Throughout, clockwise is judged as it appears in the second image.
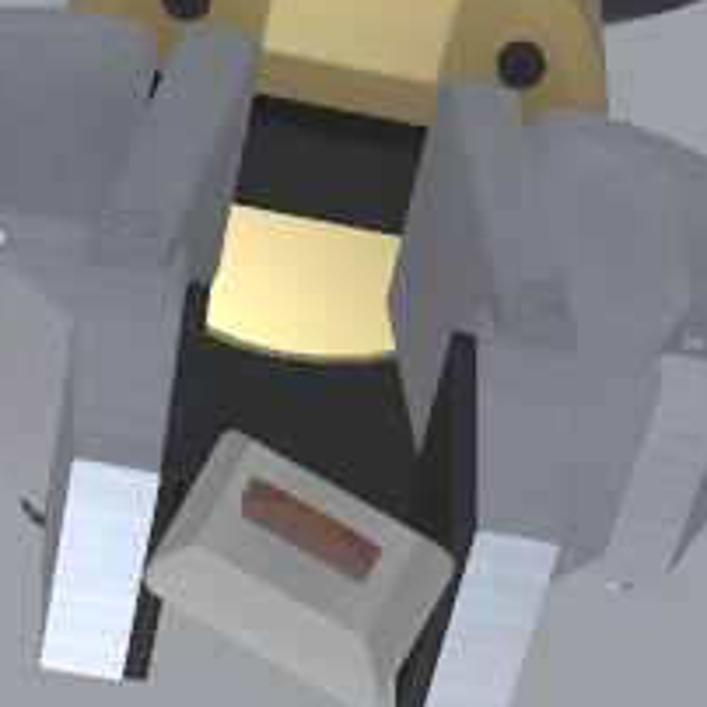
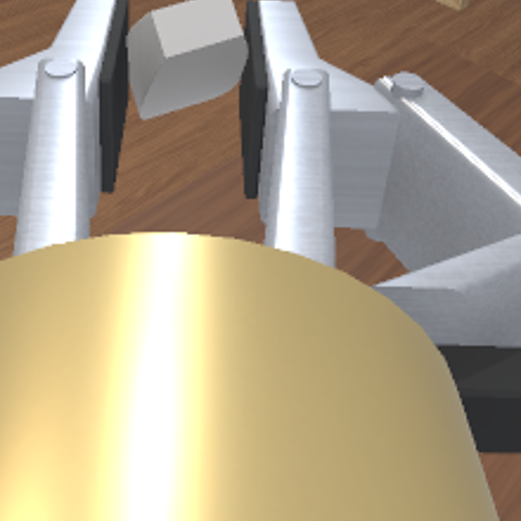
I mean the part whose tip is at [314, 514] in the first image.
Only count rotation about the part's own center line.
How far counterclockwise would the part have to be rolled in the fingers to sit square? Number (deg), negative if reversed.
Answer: -20.0
